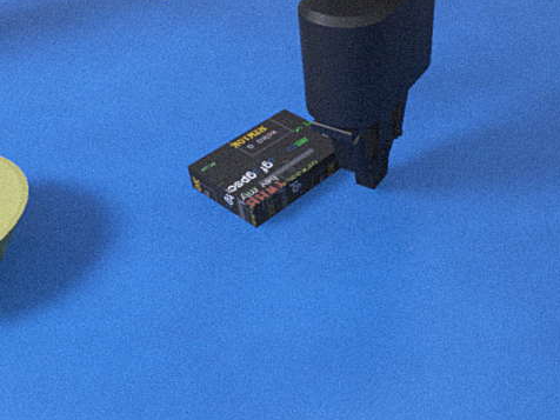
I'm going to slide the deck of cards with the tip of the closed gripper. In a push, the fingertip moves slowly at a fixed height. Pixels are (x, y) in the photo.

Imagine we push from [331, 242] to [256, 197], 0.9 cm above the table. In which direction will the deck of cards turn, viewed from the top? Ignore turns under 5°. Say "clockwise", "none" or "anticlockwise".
clockwise
